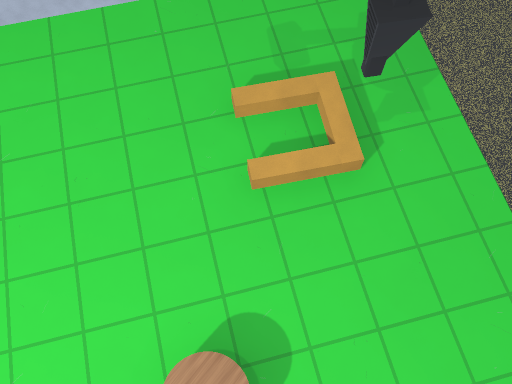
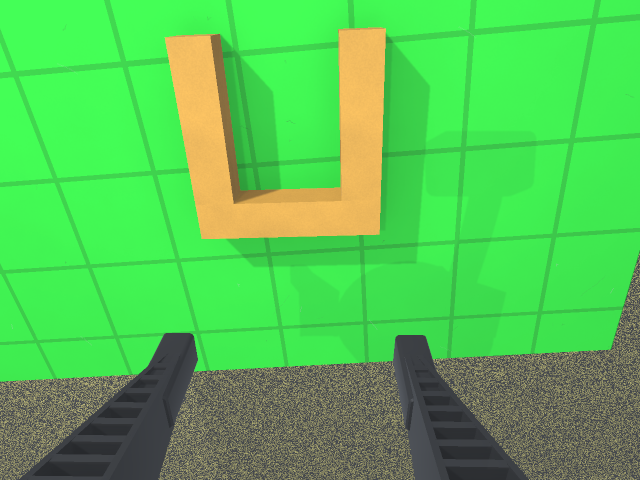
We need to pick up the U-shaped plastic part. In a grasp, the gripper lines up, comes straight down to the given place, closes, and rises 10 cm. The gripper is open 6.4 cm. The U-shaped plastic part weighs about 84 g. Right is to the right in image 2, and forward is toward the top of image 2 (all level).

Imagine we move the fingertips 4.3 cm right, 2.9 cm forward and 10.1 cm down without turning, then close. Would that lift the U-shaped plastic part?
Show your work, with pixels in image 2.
Open fingertips: [329, 165] and [458, 165]
Their height above the table: 1.3 cm
Way in: clear.
The fingers overlap it by 0.6 cm from their tips.
Width at the pads: 1.9 cm
Once gripped, the pads press on it head-on.
Weight: about 84 g
Center of mass: [286, 157], 3.9 cm horizontally from the middle of where it's gripped
The pads can hold that.
Answer: Yes

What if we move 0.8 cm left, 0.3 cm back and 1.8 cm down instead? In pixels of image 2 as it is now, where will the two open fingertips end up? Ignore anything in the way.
[189, 320] and [365, 322]

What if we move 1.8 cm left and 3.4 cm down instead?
[173, 287] and [335, 288]

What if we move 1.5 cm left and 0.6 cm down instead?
[157, 334] and [347, 336]

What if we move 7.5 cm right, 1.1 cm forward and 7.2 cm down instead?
[398, 221] and [539, 222]
